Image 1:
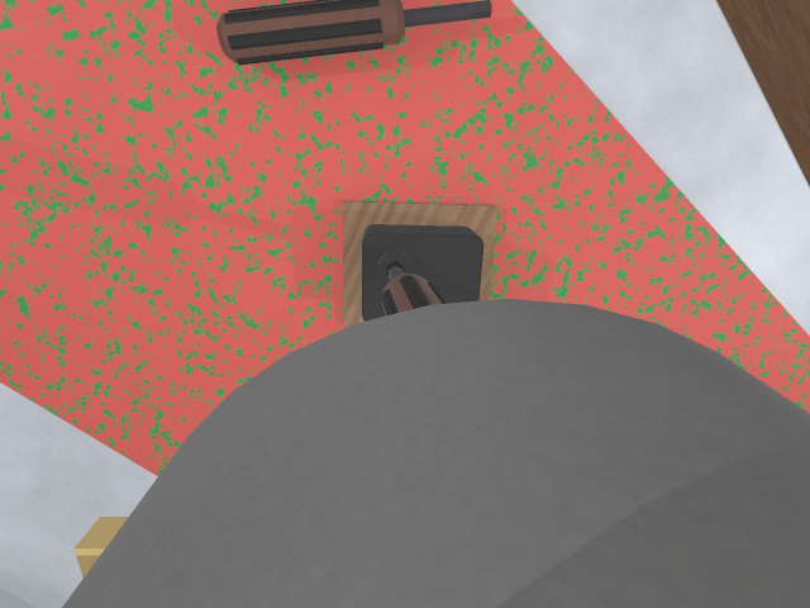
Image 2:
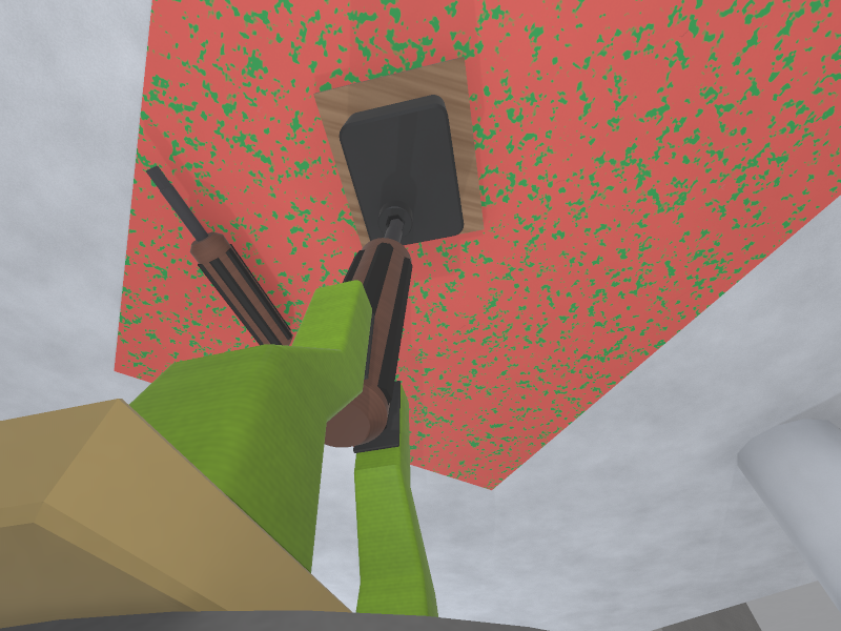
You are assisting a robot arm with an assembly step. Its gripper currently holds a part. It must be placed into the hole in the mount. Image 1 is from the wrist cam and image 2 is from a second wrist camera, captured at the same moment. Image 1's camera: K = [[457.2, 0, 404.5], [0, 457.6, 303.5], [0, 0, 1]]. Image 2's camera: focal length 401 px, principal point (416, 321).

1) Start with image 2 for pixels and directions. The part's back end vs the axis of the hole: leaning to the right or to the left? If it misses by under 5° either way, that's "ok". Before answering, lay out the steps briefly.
Tip at (396, 225)
50 mm back along its center line: (381, 273)
If it were straight, that would be at (389, 284)
The difference has a component of 8.9 px to the left
At about 2.95 px/mm, that's 8.9 / 2.95 = 3.0 mm
Its back end leans asin(3.0 / 50) = 3° that way, so its tip points to the right
Answer: ok

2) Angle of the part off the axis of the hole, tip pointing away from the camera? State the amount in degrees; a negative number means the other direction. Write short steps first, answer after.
If it were straight, the part would be seen about 24° from end-on
It's seen about 20° from end-on
Its back end leans 24 - 20 = 4° nearer to the camera, so its tip points further from the camera
Answer: 4

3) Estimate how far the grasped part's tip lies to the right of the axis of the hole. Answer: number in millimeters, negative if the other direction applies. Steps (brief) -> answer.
Tip at (396, 225), hole at (395, 223)
Gap along the axis ≈ 2.1 mm
Pushed straight in, it lands at (396, 223)
Its miss has a component of 1.5 px to the right
Scale that way ≈ 2.24 px/mm
Offset = 1.5 / 2.24 = 0.7 mm
Answer: 0.7

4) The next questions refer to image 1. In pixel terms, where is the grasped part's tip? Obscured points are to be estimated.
(395, 272)

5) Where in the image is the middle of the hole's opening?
(394, 270)

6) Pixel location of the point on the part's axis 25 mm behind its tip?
(402, 287)

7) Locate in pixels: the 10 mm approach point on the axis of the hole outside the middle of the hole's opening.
(395, 275)

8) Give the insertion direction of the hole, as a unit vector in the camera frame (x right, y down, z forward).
[-0.04, -0.32, 0.95]

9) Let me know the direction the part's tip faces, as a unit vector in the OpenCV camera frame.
[-0.13, -0.29, 0.95]

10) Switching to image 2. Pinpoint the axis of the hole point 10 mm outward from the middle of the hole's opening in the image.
(394, 233)

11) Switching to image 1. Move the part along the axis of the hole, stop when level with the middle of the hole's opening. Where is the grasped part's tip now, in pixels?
(394, 271)

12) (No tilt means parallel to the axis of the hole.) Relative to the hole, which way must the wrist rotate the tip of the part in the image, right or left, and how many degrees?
Right, 5 degrees

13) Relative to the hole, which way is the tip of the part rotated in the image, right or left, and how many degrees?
Left, 5 degrees
